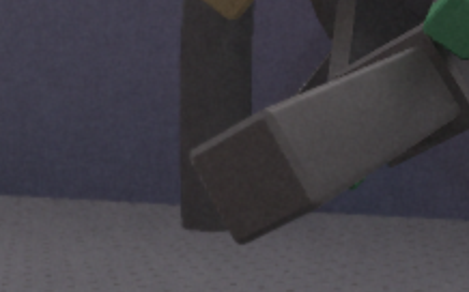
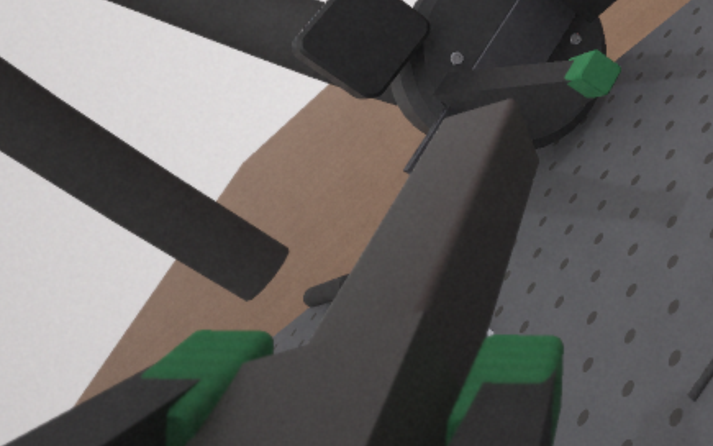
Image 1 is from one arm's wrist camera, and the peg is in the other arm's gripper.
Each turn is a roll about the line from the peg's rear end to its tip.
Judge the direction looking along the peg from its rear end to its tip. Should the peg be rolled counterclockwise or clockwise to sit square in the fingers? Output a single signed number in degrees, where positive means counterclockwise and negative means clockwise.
-20

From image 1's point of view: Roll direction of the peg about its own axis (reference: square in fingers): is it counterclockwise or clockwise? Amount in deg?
20 degrees clockwise
